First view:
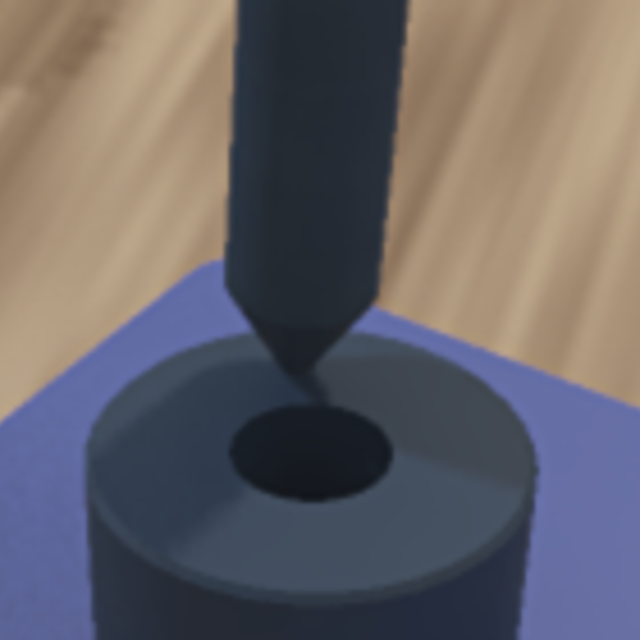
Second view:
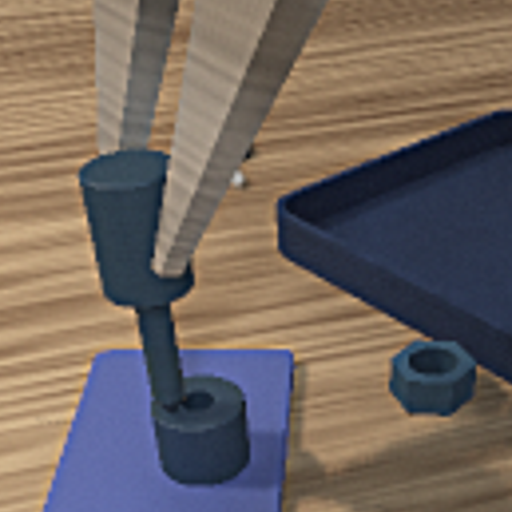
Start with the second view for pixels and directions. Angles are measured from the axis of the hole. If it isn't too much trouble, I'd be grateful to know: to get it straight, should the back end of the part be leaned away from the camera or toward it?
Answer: Toward

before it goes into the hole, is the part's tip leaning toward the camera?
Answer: yes

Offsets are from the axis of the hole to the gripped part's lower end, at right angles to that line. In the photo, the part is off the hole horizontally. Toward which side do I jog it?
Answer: The right side

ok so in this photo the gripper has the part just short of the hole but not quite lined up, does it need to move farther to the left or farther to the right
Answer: farther to the right

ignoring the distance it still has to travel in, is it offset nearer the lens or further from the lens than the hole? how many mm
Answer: nearer the lens, 3.2 mm

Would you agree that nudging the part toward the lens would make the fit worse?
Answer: Yes

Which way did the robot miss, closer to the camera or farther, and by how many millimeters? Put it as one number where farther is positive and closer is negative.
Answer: -3.2 mm
